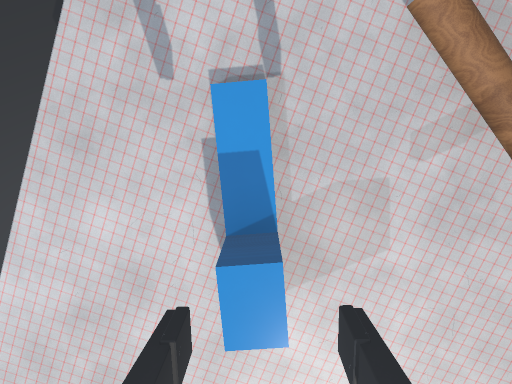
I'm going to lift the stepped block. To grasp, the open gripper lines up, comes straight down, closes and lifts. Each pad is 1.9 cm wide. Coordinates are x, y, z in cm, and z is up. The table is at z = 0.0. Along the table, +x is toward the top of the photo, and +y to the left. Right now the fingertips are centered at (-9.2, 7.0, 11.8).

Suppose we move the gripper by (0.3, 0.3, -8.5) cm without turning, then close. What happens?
It's held firmly, and lifts cleanly.

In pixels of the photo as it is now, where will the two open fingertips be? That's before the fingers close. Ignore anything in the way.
(213, 249) and (303, 248)

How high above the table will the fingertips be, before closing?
3.3 cm
